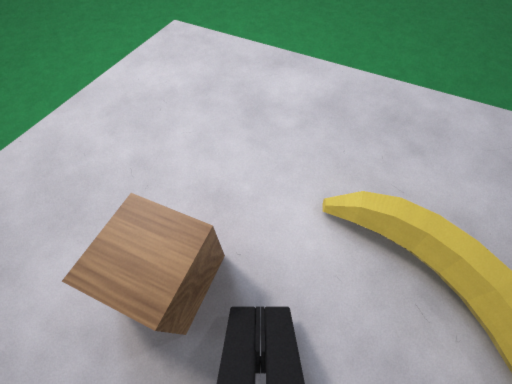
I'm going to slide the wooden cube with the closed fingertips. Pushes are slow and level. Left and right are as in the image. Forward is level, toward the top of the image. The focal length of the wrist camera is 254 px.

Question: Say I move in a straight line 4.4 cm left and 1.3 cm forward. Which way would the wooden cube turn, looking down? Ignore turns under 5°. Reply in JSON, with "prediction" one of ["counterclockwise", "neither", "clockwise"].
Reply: {"prediction": "clockwise"}
